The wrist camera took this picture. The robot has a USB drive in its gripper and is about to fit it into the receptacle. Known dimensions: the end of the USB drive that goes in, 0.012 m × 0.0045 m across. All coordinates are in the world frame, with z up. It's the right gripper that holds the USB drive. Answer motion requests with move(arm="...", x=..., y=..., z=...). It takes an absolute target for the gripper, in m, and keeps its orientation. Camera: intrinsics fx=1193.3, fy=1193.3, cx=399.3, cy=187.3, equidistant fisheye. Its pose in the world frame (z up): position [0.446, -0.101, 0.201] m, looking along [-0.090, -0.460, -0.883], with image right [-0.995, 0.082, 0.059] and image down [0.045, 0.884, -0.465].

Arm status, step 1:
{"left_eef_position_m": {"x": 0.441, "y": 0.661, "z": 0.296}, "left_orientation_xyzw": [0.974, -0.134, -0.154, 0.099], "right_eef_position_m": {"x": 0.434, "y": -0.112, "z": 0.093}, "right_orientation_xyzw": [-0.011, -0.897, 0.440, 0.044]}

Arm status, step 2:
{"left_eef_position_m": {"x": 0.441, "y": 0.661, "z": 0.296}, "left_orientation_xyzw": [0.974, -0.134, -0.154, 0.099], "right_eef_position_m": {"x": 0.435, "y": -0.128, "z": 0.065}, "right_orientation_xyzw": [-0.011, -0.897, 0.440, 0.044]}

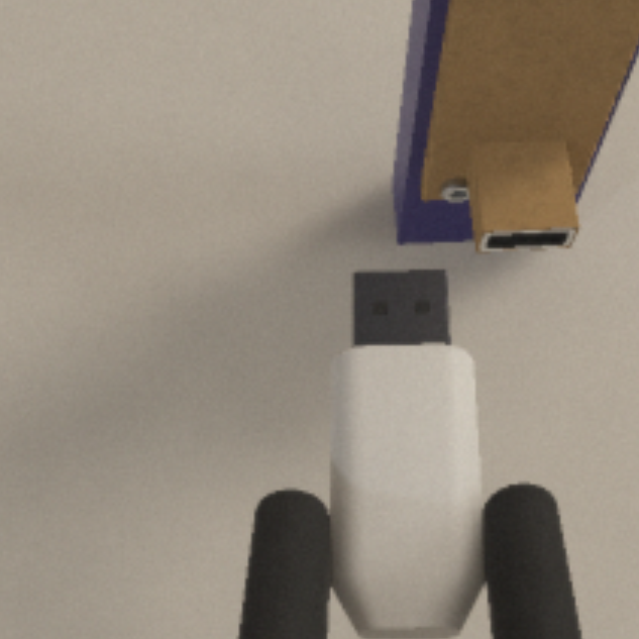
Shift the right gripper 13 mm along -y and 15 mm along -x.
move(arm="right", x=0.420, y=-0.141, z=0.065)
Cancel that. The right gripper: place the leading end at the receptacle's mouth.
move(arm="right", x=0.413, y=-0.142, z=0.044)
